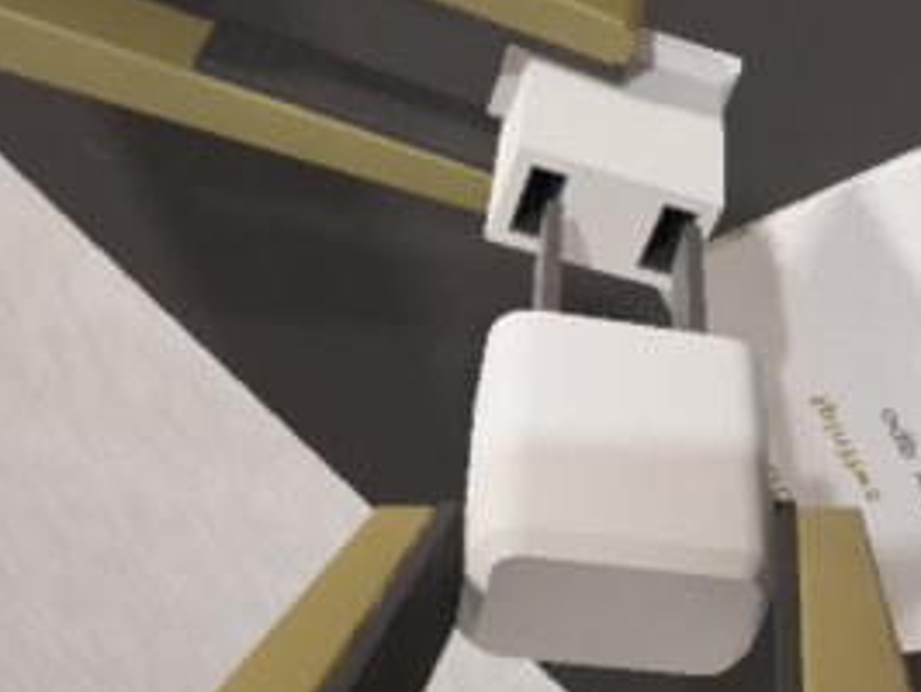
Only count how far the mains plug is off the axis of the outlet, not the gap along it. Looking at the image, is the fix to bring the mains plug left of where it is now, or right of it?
The fix is to bring it left.

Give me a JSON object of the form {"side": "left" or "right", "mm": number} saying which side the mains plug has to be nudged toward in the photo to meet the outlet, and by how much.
{"side": "left", "mm": 1.5}

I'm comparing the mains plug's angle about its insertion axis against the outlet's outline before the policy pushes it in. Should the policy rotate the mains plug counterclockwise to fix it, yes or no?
No.

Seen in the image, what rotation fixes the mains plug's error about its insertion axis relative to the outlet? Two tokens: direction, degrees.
clockwise 7

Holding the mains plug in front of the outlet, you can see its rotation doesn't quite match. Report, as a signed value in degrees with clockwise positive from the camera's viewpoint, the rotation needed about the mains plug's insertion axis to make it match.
+7 degrees

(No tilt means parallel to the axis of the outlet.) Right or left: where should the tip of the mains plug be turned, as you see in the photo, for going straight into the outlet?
right

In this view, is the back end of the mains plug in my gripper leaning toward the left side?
No

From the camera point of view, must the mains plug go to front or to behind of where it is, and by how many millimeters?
To behind, 0.9 mm

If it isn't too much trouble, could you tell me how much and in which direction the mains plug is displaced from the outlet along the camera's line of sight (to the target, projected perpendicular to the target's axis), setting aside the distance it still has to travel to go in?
0.9 mm toward the camera

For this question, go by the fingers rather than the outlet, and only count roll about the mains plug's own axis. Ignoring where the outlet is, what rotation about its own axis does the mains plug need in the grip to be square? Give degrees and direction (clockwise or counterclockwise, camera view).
15° counterclockwise

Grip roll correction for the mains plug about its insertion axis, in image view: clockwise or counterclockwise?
counterclockwise

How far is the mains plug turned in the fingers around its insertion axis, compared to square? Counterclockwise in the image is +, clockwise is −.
-15°
